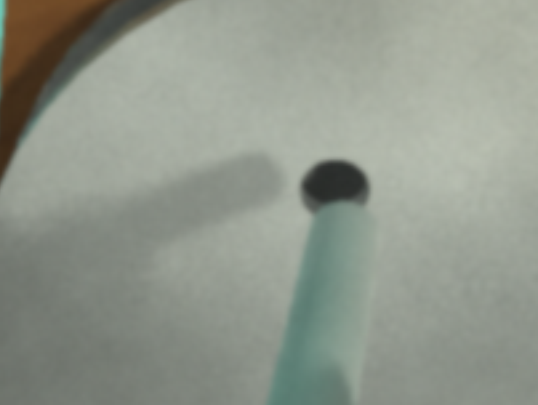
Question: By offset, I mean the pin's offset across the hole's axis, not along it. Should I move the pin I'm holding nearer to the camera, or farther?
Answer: I should move it farther.
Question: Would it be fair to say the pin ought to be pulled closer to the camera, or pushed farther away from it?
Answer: pushed
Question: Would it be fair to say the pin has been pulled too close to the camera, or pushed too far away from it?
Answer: pulled
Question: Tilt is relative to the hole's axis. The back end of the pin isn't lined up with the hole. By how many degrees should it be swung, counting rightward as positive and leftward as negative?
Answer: +8°
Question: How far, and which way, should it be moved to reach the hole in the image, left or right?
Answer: 0.8 mm left
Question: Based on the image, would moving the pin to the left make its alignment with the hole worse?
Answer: No
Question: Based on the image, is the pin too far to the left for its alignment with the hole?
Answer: No
